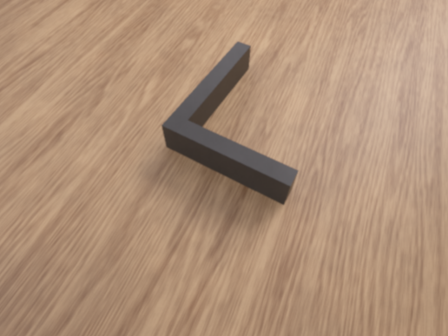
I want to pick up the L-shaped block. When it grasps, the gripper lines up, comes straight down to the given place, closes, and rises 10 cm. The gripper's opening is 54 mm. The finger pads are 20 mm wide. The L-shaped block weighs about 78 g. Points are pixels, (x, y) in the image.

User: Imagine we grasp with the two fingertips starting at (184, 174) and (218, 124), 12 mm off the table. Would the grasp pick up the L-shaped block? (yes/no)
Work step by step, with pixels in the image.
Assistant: Way in: clear.
The fingers overlap it by 16 mm from their tips.
Width at the pads: 14 mm
Once gripped, the pads press on it head-on.
Weight: about 78 g
Center of mass: (220, 119), 31 mm horizontally from the middle of where it's gripped
The pads can hold that.
Answer: yes
